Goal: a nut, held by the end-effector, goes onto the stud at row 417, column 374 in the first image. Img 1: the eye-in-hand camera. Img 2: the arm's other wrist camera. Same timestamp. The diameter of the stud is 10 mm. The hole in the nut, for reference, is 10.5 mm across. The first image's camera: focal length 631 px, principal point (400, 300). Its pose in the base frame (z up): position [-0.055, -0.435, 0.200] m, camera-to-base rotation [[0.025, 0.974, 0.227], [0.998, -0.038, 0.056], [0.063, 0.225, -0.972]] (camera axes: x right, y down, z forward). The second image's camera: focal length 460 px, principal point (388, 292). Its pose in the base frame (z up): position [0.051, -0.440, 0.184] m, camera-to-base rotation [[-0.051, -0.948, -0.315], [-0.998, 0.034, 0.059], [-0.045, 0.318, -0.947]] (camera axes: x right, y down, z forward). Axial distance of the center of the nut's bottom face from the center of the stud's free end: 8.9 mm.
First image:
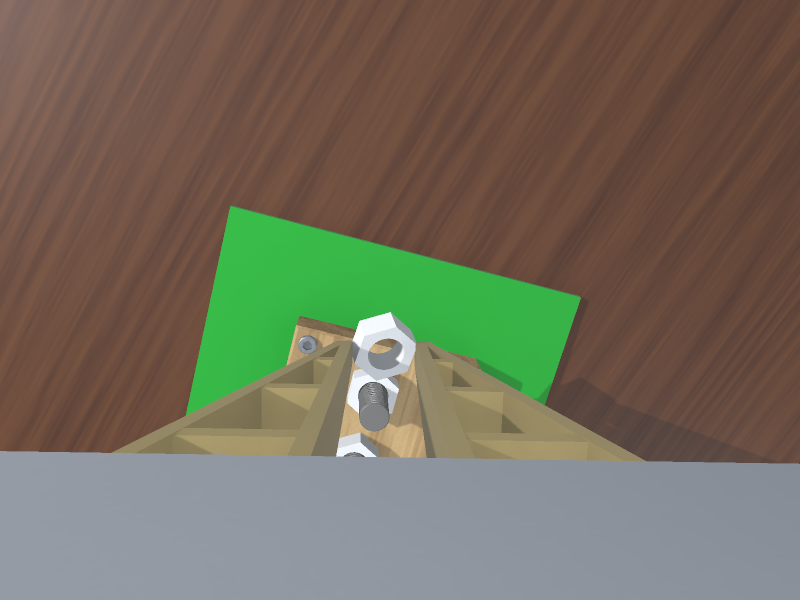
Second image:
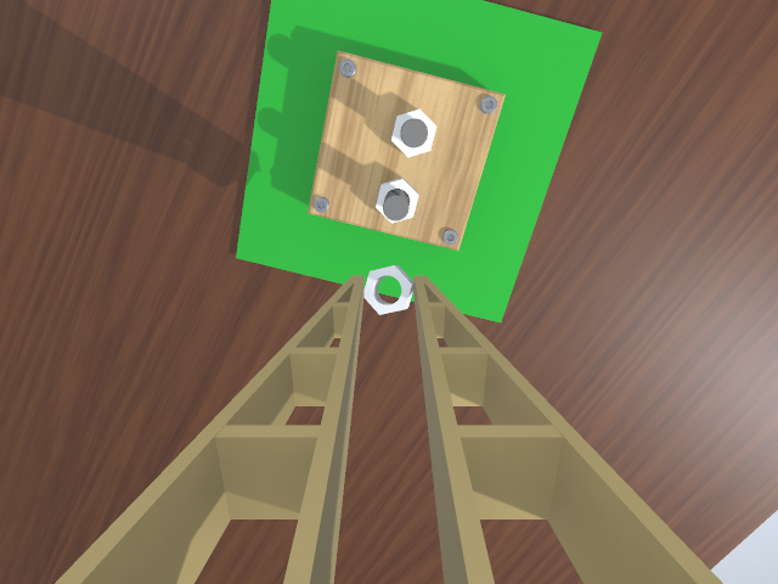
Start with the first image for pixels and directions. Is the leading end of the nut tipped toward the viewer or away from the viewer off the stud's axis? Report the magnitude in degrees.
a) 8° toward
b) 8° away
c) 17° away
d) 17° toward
d

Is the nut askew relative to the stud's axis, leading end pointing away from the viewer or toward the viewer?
toward
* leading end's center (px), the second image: (391, 289)

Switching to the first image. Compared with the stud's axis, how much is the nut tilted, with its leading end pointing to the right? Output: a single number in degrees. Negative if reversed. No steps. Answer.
-8

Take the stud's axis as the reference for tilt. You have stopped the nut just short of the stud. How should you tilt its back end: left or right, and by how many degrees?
Left, 8°
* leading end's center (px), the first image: (380, 338)

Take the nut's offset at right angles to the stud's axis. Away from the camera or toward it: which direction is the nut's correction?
Away from the camera.

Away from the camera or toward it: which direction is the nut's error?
Toward the camera.
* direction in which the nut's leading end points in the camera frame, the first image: [-0.21, -0.48, 0.85]
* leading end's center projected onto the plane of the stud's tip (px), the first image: (379, 330)
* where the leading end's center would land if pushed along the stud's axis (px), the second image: (392, 282)
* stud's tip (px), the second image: (395, 208)

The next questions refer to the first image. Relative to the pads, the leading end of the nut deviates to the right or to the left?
left
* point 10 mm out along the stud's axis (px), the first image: (375, 431)
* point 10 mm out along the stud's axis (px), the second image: (394, 212)
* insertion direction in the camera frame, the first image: [-0.06, -0.22, 0.97]
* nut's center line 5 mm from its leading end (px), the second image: (388, 289)
